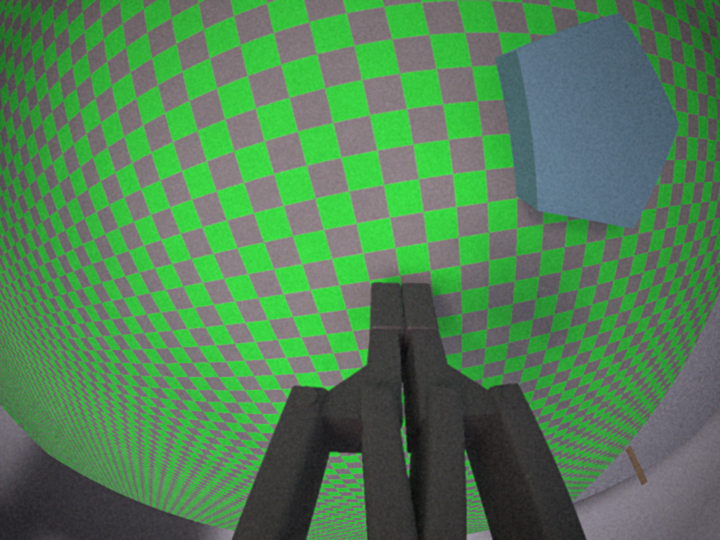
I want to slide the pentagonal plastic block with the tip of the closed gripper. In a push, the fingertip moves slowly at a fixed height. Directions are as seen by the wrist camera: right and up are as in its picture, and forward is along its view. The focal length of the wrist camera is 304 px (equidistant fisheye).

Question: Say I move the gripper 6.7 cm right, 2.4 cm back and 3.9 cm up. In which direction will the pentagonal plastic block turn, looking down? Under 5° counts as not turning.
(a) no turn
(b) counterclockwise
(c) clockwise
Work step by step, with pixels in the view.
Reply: The push goes from (397, 313) to (606, 191).
In the view, it goes mostly right.
The center of mass is at (598, 123). Projected to the push's height, it's at (594, 122).
The push's line passes below the center of mass.
Pushing right, below the center of mass, turns it counterclockwise.
Answer: b

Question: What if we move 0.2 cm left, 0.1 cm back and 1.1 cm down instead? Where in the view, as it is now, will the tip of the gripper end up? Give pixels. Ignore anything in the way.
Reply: (390, 348)
